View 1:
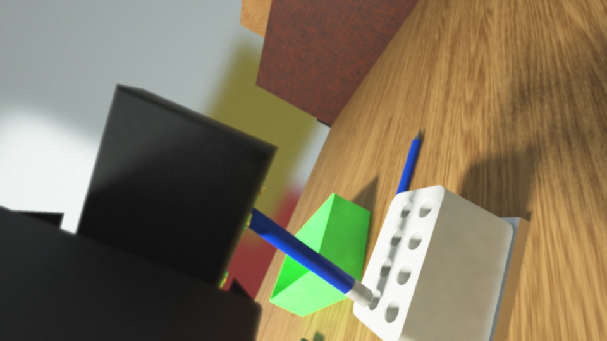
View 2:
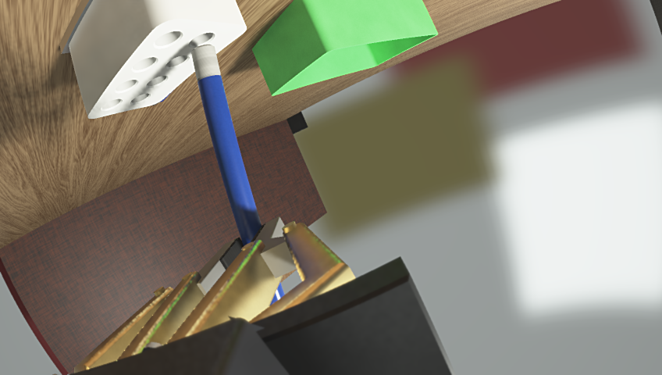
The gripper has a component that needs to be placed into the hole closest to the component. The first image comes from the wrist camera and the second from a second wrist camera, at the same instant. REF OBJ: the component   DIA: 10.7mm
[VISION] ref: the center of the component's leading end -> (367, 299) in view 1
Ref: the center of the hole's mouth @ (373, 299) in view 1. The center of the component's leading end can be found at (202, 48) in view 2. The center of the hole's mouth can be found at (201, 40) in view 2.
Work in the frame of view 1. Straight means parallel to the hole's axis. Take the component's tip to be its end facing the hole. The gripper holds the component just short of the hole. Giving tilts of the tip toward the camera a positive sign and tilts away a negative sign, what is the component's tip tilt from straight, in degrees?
-4°
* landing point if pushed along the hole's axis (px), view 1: (375, 302)
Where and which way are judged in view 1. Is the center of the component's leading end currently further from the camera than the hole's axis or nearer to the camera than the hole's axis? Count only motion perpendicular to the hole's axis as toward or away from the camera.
nearer
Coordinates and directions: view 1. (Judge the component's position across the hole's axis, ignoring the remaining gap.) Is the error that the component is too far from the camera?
No
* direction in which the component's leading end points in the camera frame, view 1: [0.80, 0.59, 0.10]
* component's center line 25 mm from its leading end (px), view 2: (214, 101)
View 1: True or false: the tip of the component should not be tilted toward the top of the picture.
False
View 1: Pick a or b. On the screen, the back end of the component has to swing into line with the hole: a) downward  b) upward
a
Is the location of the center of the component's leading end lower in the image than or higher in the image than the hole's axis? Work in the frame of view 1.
lower
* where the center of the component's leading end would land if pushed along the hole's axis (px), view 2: (198, 38)
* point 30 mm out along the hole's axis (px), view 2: (224, 98)
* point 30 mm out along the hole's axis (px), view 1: (329, 277)
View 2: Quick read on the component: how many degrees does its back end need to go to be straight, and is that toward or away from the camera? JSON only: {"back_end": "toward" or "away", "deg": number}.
{"back_end": "toward", "deg": 3}
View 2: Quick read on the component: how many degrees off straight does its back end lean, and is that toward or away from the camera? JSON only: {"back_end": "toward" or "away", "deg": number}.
{"back_end": "away", "deg": 3}
